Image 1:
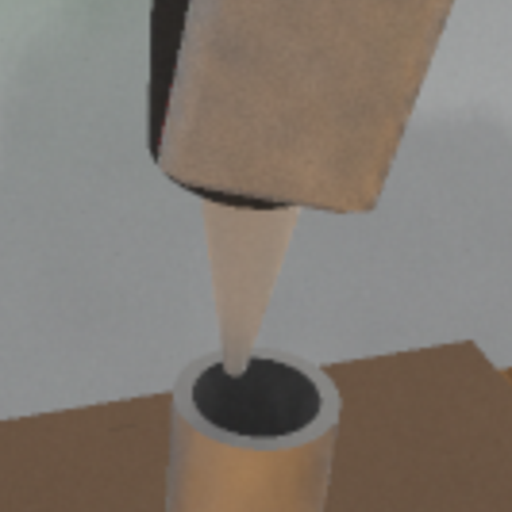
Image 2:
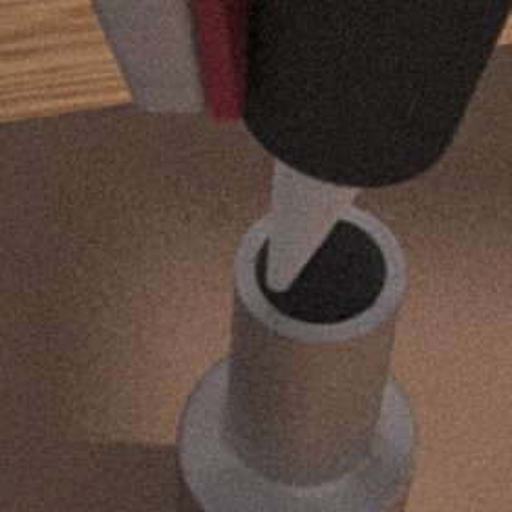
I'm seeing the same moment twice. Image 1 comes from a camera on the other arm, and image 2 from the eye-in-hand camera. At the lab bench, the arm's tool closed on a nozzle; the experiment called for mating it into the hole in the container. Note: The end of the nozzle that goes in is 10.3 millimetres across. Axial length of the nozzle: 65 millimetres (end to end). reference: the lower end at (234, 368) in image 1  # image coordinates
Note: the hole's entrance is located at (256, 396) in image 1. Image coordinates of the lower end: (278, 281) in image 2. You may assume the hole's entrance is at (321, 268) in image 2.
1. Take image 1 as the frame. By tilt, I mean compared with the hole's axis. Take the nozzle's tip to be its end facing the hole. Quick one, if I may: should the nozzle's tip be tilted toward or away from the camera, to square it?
Toward
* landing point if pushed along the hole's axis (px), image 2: (278, 283)
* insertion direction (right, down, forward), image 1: [0.04, 0.78, 0.62]
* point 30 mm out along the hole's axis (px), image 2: (348, 55)
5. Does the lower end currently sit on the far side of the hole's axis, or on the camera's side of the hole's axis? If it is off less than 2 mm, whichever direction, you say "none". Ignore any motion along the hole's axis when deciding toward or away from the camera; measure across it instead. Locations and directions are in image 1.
far side
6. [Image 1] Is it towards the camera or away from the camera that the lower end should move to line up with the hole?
towards
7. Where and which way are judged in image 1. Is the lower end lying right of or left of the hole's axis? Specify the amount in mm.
2.3 mm left
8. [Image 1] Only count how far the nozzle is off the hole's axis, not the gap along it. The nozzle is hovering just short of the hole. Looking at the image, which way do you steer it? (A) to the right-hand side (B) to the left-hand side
A
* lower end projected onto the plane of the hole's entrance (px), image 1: (234, 371)
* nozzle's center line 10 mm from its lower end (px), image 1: (241, 294)
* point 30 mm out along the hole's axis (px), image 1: (286, 113)
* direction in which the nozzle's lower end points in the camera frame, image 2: [-0.34, 0.61, 0.71]
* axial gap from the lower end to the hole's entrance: 0.3 mm
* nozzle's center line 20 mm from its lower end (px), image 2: (326, 152)
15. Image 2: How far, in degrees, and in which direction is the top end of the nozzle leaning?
8° to the right
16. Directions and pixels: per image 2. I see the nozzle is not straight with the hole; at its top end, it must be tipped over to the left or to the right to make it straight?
It must be tipped to the left.
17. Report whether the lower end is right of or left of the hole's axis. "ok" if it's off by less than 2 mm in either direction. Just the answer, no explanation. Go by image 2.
left
